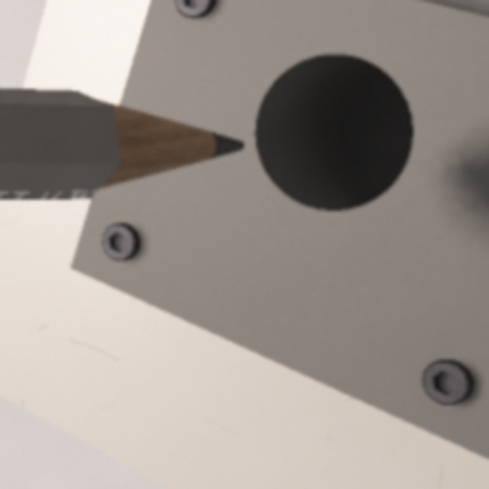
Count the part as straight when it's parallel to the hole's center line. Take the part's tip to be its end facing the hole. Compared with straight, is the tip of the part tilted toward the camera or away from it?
The tip is tilted 17° toward the camera.
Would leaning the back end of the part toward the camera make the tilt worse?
No
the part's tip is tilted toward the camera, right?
yes
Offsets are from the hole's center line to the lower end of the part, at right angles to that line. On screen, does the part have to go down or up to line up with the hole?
Up
